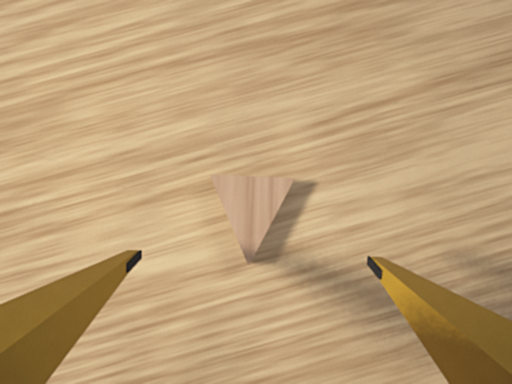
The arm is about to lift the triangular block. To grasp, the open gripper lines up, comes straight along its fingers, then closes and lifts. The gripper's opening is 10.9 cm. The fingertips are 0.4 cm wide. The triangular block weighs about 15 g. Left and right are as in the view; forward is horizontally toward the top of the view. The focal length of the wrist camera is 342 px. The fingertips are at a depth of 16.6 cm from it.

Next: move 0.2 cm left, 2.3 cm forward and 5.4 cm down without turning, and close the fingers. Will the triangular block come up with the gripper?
Yes.

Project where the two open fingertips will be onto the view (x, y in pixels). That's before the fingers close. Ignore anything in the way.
(167, 210) and (335, 215)

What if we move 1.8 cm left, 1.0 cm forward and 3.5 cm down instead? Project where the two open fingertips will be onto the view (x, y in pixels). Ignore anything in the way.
(132, 231) and (317, 236)

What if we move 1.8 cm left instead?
(105, 254) and (329, 260)
